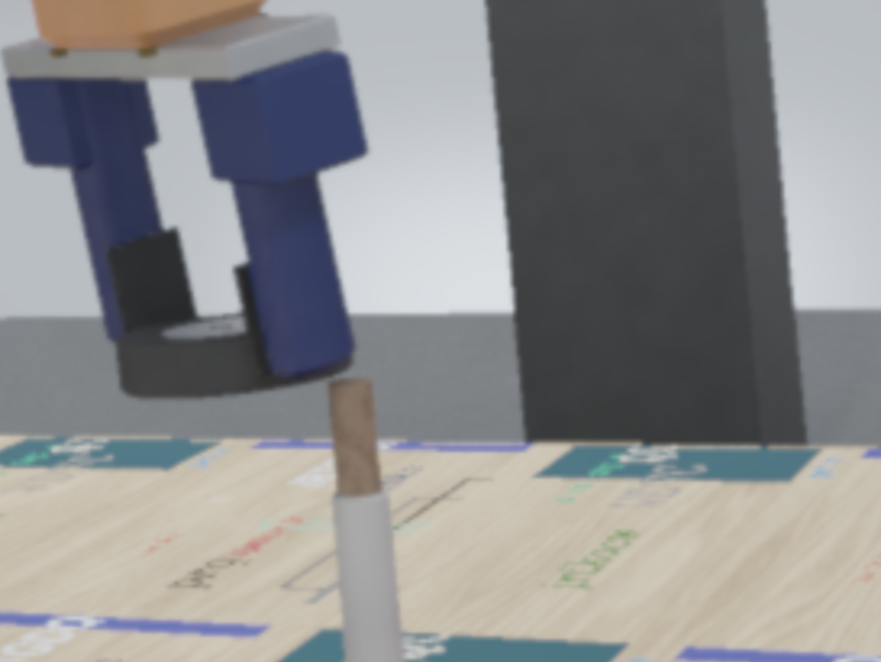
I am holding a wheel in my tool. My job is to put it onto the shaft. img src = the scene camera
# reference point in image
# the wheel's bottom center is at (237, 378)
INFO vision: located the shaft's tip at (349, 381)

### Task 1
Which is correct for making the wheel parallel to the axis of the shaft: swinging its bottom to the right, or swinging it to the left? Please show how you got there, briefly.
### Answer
Bottom at (237, 378)
10 mm back along its center line: (231, 326)
If it were straight, that would be at (232, 326)
The difference has a component of 1.5 px to the left
At about 5.21 px/mm, that's 1.5 / 5.21 = 0.3 mm
Its upper end leans asin(0.3 / 10) = 2° that way, so its bottom points to the right
Final answer: Left

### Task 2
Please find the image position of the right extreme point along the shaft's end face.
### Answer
(372, 379)

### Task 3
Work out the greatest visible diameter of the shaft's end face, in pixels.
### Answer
46

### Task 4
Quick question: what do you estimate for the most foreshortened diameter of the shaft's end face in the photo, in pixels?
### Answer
9

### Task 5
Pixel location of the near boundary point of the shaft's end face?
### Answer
(350, 385)

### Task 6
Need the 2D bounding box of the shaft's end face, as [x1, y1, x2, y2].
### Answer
[326, 376, 372, 386]

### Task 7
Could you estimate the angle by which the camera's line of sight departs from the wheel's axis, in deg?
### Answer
82

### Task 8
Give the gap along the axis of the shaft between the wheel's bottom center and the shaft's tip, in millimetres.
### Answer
2.8

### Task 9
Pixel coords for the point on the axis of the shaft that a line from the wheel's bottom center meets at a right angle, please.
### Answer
(348, 367)

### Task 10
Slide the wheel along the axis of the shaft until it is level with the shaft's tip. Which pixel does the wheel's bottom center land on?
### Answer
(238, 393)
